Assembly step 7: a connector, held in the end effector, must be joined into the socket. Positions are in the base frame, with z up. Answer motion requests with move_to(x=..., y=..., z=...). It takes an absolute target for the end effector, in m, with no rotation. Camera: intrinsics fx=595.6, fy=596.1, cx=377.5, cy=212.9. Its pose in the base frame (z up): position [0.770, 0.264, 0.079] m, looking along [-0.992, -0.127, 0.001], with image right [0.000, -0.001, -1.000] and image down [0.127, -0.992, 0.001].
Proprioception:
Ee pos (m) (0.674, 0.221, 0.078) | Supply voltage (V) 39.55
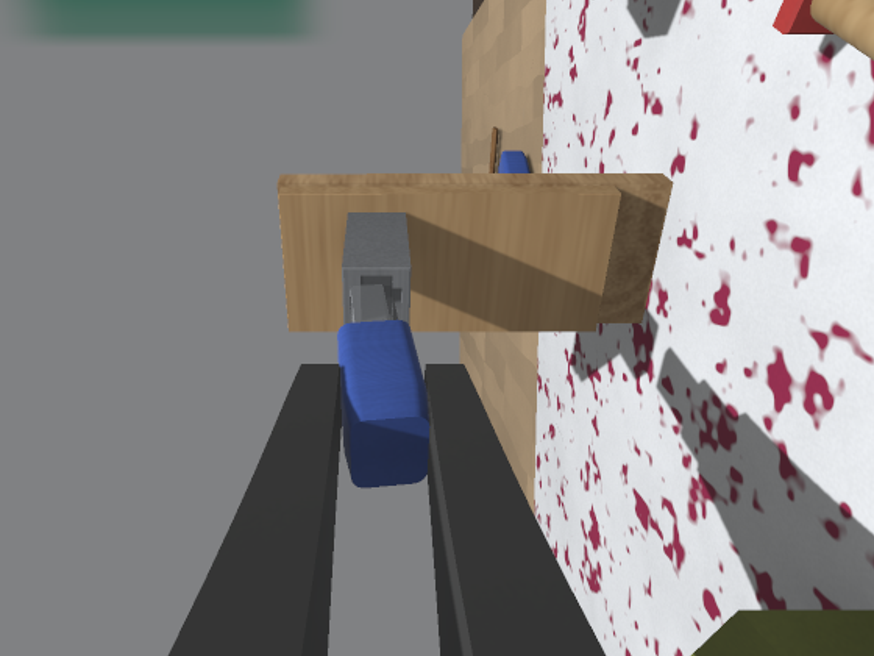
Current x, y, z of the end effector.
(0.674, 0.221, 0.078)
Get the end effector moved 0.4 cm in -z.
move_to(x=0.674, y=0.221, z=0.074)
